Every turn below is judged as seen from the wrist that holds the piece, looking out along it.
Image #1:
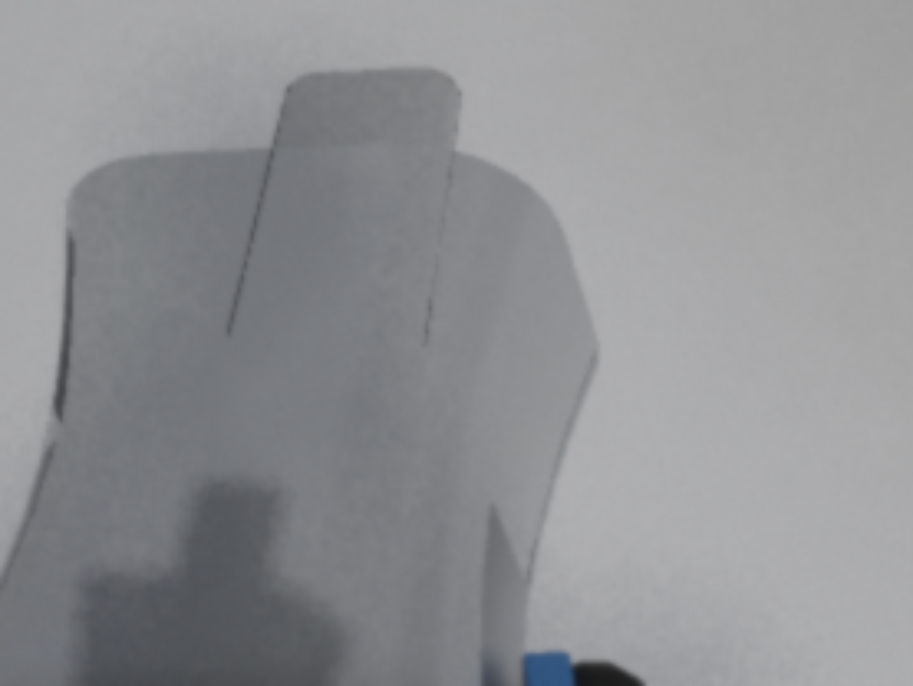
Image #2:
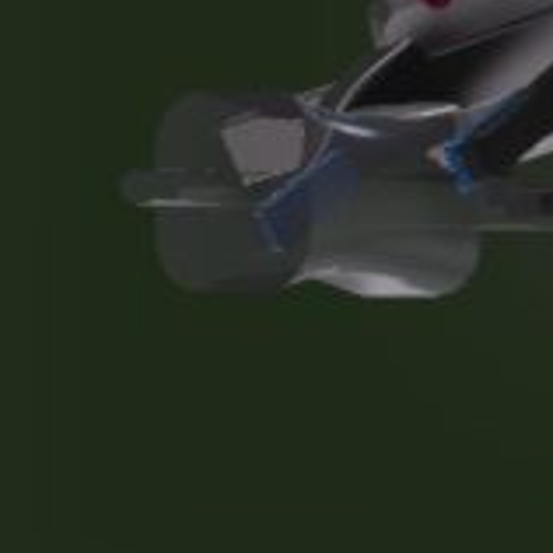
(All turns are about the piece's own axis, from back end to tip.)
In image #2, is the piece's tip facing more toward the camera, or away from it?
toward

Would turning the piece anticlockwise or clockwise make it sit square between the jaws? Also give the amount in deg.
15 deg clockwise

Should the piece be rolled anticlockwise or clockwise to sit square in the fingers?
clockwise
